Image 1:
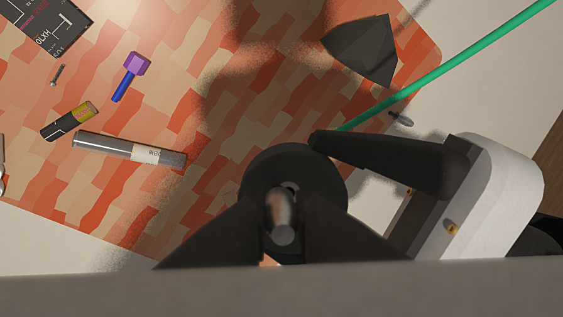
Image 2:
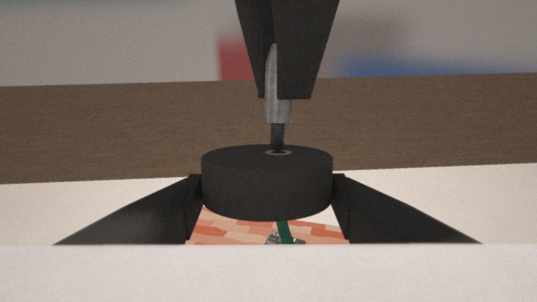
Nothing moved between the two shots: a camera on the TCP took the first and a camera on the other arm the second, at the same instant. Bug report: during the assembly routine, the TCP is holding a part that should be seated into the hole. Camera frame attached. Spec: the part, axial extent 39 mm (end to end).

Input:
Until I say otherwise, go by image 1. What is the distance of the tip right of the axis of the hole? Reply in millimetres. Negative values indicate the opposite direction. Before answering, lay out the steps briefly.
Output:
Tip at (278, 190), hole at (288, 193)
Gap along the axis ≈ 0.2 mm
Pushed straight in, it lands at (278, 190)
Its miss has a component of 9.6 px left
Scale that way ≈ 2.38 px/mm
Offset = 9.6 / 2.38 = 4.0 mm
So: -4.0
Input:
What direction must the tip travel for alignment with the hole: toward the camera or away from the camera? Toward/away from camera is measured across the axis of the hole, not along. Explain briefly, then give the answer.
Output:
Image 1: tip at (278, 190), hole at (288, 193)
Image 2: tip at (277, 149), hole at (278, 152)
Let g be the gap along the axis, d the offset away from image 1's camera, and s the offset to the right in image 1
s ≈ -4.0 mm
In image 1 it looks -1.6 mm out along the axis: 0.38 g + 0.92 d + 0.03 s = -1.6
In image 2 it looks 1.1 mm out along the axis: 0.98 g - 0.09 d - 0.17 s = 1.1
Solving: g = 0.3 mm, d = -1.7 mm
So: away
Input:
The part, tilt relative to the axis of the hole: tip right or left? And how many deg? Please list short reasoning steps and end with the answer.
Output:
Tip at (278, 190)
30 mm back along its center line: (281, 221)
If it were straight, that would be at (279, 223)
The difference has a component of 2.5 px right
At about 3.0 px/mm, that's 2.5 / 3.0 = 0.8 mm
Its tail end leans asin(0.8 / 30) = 2° that way, so its tip points left
So: left, 2°
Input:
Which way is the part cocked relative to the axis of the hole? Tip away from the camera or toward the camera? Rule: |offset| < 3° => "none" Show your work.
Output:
If it were straight, the part would be seen about 22° from end-on
It's seen about 20° from end-on
Its tail end leans 22 - 20 = 2° toward the camera, so its tip points away from the camera
So: none
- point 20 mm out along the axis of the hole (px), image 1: (290, 214)
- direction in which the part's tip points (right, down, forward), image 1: [-0.04, -0.25, 0.97]
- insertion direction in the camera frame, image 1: [-0.01, -0.28, 0.96]
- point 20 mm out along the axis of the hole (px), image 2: (278, 98)
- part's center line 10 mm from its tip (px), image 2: (278, 124)
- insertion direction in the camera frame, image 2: [0.00, 0.98, 0.18]
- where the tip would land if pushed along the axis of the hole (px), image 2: (277, 150)
